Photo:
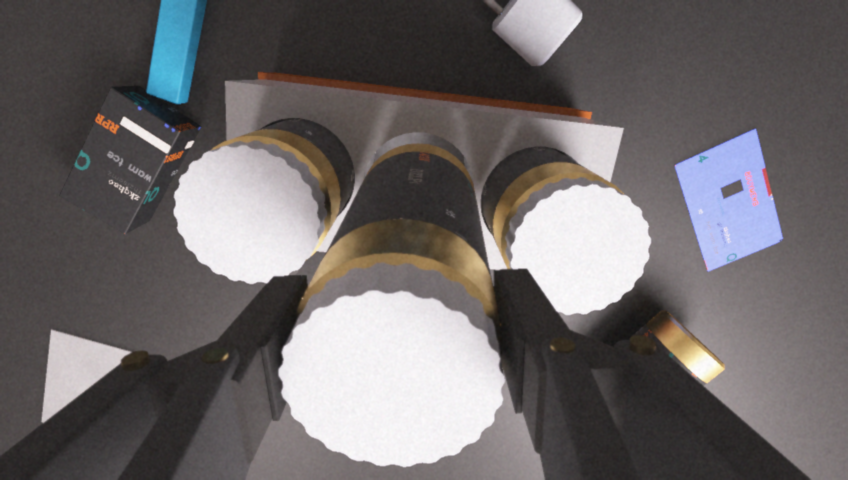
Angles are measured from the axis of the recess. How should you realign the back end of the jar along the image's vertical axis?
Tilt it up
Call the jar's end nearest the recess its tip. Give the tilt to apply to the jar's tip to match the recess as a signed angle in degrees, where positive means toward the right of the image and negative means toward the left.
-2°
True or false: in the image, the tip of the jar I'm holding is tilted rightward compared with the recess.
True
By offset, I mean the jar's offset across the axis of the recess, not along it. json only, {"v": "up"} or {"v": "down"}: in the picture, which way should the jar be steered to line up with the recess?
{"v": "up"}
